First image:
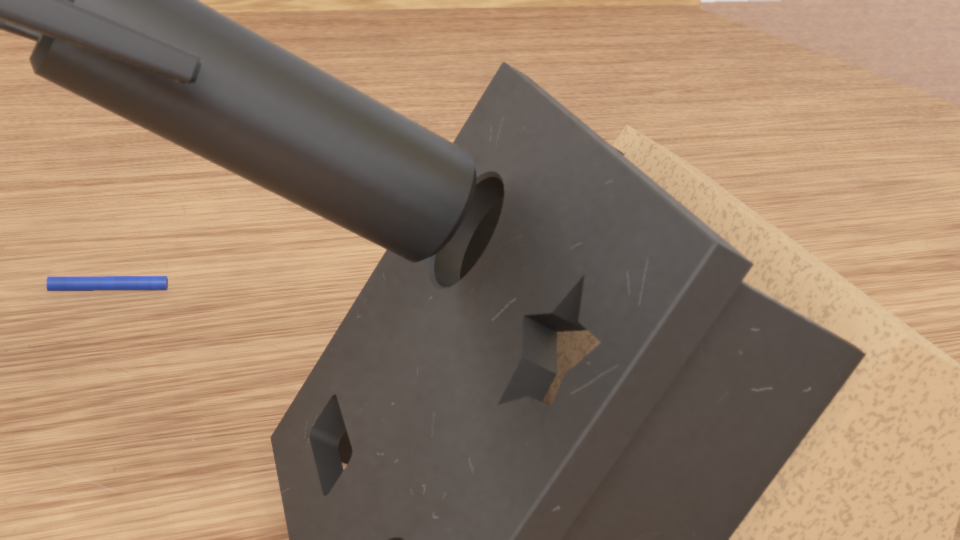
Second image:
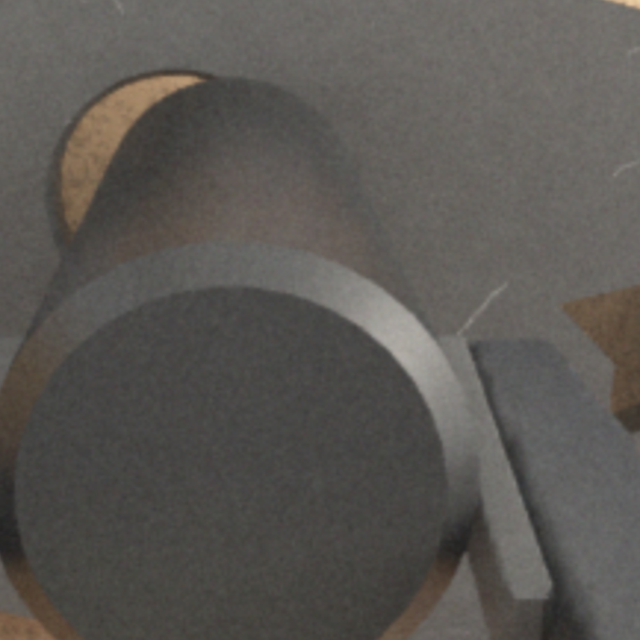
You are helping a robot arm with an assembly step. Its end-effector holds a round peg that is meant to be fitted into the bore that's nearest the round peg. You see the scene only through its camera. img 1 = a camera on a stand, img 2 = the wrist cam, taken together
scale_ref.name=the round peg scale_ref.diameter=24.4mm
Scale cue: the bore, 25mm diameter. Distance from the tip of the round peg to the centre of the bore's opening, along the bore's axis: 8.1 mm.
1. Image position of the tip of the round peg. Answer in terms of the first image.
[445, 209]

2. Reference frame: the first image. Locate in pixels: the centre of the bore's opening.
[465, 229]

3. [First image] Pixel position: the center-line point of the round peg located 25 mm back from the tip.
[336, 152]

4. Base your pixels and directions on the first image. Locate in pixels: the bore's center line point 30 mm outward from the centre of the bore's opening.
[338, 163]

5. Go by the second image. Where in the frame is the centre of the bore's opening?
[175, 198]

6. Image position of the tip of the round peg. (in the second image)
[230, 200]

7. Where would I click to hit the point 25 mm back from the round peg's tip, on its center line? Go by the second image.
[230, 255]

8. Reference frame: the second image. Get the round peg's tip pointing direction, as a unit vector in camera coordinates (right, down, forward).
[0.00, -0.23, 0.97]

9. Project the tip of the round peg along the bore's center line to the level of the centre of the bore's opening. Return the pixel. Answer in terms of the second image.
[230, 186]

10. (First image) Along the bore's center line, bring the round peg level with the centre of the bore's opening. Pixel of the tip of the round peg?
[478, 227]

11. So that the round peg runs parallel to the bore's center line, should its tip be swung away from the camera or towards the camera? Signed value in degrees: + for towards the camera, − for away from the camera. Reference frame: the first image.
0.0

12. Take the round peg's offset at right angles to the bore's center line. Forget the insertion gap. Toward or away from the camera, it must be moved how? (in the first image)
Away from the camera
